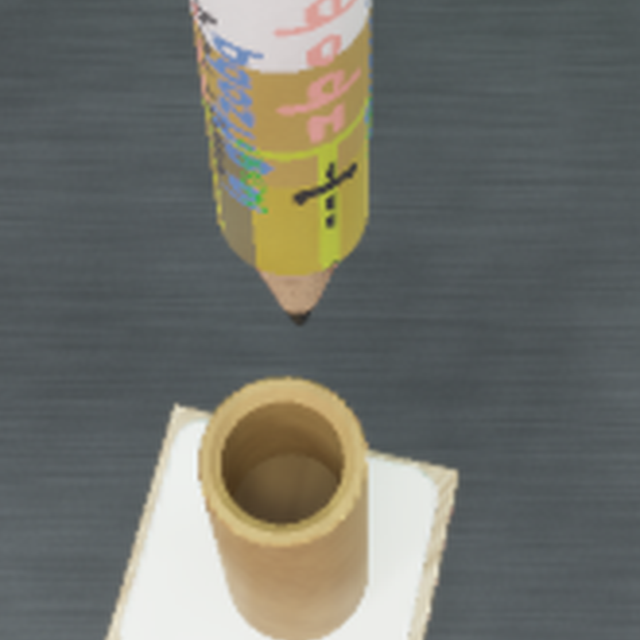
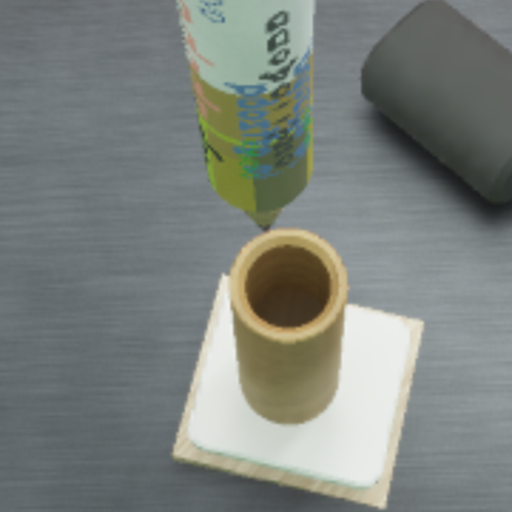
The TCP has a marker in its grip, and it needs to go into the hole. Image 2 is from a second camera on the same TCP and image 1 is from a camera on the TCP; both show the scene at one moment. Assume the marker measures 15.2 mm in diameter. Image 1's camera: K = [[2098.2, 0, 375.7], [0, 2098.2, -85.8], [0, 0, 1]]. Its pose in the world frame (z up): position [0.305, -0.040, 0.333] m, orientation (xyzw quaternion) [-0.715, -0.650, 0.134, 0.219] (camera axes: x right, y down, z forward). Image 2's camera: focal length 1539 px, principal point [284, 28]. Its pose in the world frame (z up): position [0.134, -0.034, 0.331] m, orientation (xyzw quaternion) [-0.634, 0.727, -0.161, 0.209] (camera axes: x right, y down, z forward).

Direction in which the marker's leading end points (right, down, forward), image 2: [0.02, 0.43, 0.90]
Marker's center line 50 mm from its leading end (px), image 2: [254, 103]
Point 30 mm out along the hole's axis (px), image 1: [271, 385]
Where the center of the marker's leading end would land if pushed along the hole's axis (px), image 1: [309, 424]
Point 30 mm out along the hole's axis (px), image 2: [287, 222]
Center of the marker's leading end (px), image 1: [299, 319]
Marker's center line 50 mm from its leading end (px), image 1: [287, 108]

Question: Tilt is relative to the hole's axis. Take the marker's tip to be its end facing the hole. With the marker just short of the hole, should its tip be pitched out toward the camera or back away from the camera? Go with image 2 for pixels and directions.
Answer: Out toward the camera

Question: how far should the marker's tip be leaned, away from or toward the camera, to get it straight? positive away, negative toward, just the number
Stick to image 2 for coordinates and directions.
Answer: -3°

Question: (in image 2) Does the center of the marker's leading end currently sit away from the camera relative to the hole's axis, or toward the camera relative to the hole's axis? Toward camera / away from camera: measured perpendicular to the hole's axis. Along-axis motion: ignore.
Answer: Toward

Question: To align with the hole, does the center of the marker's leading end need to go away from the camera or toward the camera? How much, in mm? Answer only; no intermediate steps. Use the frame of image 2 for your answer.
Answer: Away, 4.3 mm
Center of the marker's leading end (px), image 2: [265, 226]
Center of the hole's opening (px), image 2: [288, 283]
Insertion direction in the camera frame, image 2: [0.01, 0.48, 0.88]

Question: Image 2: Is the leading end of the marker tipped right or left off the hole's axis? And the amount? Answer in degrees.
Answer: Right, 1 degree
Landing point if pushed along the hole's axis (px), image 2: [268, 307]
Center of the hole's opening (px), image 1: [282, 459]

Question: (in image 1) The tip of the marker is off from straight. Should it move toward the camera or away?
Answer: away

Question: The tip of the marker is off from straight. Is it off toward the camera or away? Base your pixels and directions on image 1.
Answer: toward
